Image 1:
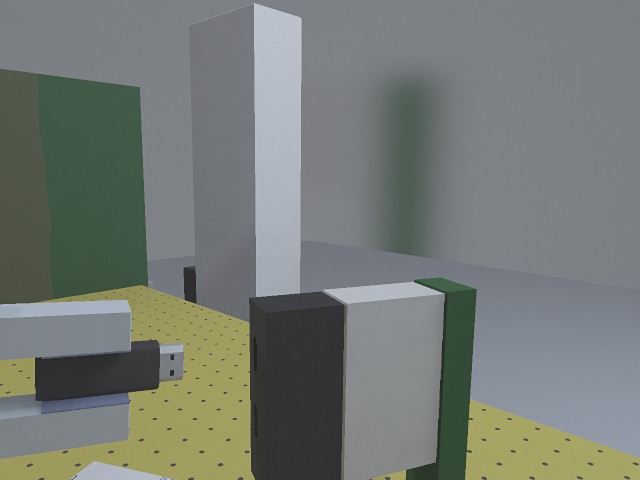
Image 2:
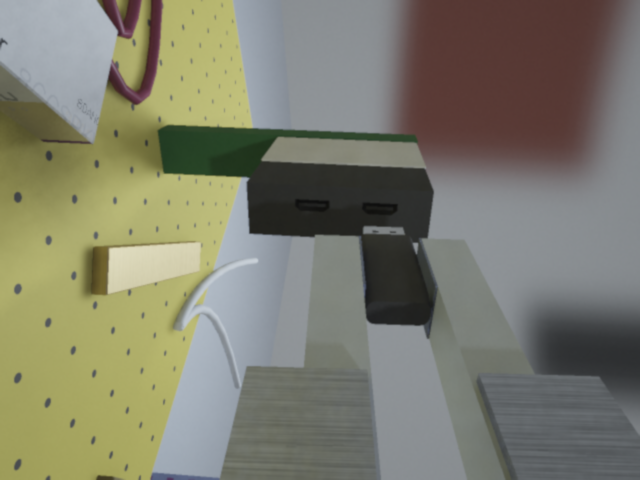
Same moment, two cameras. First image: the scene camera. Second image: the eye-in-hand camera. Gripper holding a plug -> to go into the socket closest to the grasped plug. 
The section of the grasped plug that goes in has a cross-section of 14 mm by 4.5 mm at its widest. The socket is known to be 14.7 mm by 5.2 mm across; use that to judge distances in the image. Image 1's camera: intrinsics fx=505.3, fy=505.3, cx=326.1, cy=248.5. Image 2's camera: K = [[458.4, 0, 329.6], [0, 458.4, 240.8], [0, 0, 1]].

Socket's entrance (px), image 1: [255, 354]
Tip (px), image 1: [182, 362]
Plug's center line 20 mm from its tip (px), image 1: [127, 367]
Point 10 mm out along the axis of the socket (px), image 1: [230, 358]
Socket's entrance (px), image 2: [379, 209]
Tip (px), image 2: [382, 232]
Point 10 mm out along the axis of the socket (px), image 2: [380, 218]
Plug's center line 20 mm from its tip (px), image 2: [387, 259]
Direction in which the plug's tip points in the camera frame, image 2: [0.02, -0.46, 0.89]
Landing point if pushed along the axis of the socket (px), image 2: [380, 204]
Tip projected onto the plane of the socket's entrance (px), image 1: [253, 352]
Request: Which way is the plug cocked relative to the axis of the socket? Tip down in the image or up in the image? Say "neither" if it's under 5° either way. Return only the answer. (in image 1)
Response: neither
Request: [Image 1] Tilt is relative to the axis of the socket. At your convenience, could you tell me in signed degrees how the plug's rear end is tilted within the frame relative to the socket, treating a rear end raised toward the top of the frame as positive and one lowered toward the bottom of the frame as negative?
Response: +2°
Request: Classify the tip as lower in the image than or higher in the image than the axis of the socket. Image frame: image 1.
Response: Higher
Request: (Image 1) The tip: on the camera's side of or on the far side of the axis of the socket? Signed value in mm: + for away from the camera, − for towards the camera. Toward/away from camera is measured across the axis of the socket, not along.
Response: +2
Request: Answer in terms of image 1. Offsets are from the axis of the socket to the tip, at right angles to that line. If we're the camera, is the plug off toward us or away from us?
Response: away from us
